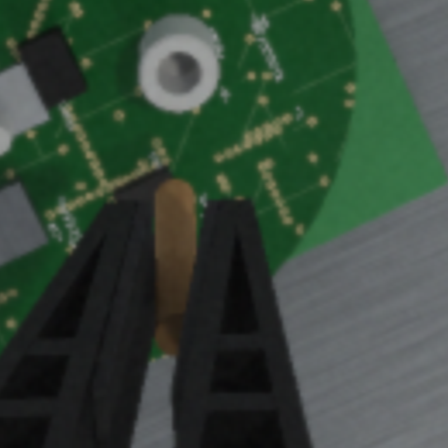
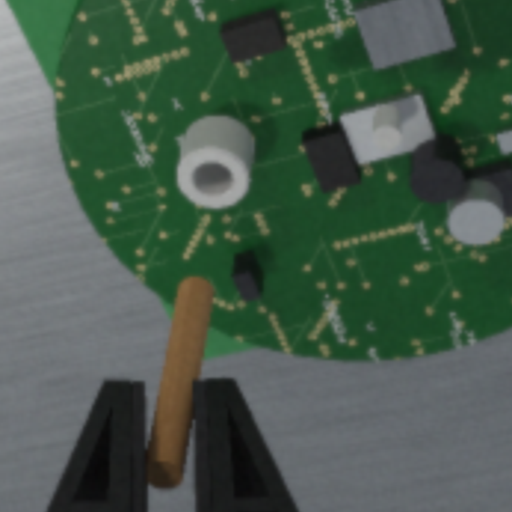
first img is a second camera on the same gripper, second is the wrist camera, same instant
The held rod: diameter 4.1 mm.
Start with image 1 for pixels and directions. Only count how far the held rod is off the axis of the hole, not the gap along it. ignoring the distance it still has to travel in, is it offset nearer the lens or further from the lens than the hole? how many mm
further from the lens, 4 mm

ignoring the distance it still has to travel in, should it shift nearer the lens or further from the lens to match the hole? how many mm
nearer the lens, 4 mm

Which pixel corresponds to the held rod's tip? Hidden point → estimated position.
[174, 198]

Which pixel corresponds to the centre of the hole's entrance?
[178, 74]

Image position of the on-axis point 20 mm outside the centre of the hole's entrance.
[181, 138]

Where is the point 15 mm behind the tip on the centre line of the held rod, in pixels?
[176, 263]

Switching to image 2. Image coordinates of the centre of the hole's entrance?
[212, 179]

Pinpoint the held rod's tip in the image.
[196, 290]

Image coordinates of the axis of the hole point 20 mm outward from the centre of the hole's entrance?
[194, 277]

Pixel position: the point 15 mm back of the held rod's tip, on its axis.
[180, 380]

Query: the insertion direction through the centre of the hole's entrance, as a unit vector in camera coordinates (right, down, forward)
[0.12, -0.64, 0.76]

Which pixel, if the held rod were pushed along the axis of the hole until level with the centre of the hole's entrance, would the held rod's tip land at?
[220, 156]

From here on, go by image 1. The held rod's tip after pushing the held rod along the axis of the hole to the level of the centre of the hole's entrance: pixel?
[171, 104]

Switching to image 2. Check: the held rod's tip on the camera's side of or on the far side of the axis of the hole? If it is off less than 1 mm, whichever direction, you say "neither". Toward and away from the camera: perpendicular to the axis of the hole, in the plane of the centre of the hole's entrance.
camera's side

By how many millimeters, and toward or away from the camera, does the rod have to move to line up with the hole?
4 mm away from the camera.
